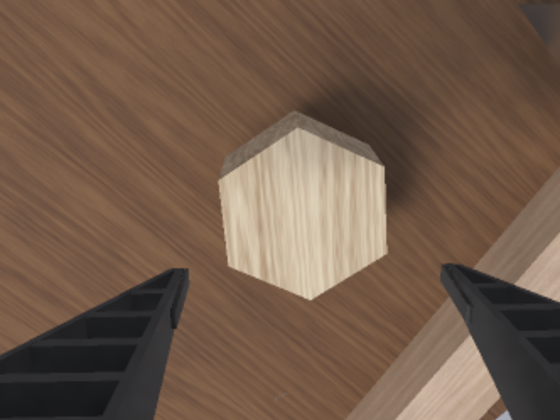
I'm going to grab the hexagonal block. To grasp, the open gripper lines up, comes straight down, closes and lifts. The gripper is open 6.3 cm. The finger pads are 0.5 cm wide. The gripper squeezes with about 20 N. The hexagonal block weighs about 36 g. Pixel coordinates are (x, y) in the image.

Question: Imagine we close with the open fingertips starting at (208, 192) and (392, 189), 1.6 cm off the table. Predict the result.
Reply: It's held firmly, and lifts cleanly.
